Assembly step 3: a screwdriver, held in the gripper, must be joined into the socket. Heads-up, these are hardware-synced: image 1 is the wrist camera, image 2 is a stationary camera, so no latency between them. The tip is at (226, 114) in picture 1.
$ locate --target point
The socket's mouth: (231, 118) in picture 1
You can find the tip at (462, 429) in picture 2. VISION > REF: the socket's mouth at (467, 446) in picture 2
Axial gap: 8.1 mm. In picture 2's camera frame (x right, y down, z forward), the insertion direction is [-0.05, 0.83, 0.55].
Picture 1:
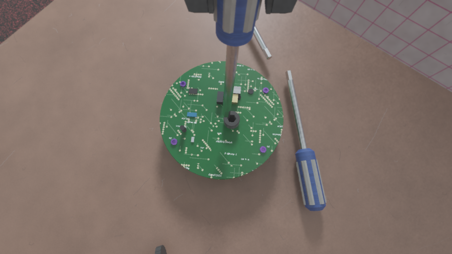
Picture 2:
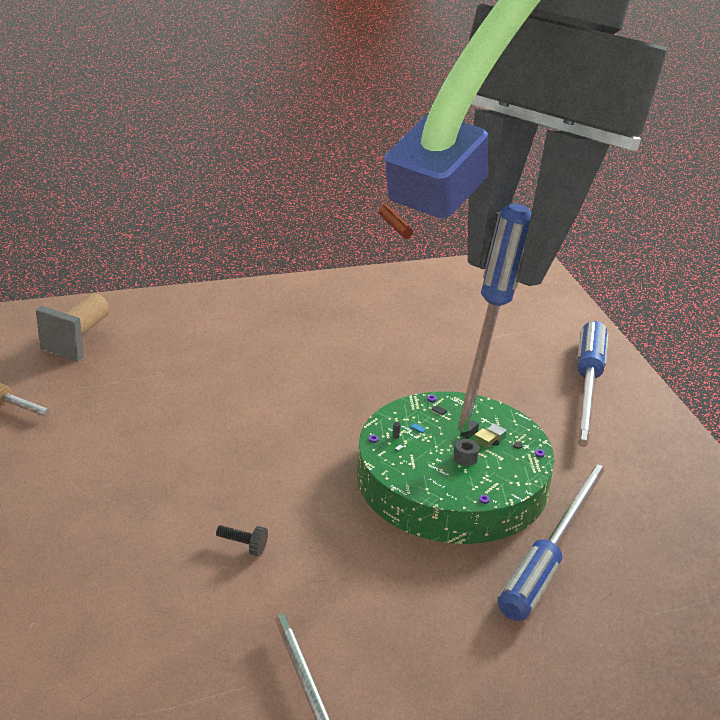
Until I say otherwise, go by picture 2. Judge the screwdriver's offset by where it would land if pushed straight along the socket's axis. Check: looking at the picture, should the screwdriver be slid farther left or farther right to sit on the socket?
Farther right

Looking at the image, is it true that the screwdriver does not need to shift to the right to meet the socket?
No

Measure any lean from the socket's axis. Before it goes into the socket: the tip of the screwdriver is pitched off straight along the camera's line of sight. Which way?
Toward the lens

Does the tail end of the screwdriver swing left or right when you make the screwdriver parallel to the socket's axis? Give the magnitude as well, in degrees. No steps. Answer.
6.3° left

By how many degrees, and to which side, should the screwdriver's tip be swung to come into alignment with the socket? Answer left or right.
6.3 degrees, right

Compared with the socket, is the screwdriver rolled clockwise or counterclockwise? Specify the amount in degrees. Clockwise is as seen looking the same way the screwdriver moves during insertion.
Can't tell exactly from this view: somewhere between 15.0° clockwise and 18.0° counterclockwise. A closer look or another angle would help.
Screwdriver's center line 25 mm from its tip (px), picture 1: (228, 97)
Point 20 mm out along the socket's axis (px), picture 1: (232, 110)
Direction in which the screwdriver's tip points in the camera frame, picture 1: [-0.04, 0.39, 0.92]
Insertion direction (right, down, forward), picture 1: [0.01, 0.26, 0.97]
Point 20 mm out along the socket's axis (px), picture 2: (470, 415)
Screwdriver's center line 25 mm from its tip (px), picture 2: (472, 388)
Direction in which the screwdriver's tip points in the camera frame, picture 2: [-0.17, 0.87, 0.47]
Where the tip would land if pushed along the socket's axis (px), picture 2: (460, 442)
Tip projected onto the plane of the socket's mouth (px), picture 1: (226, 117)
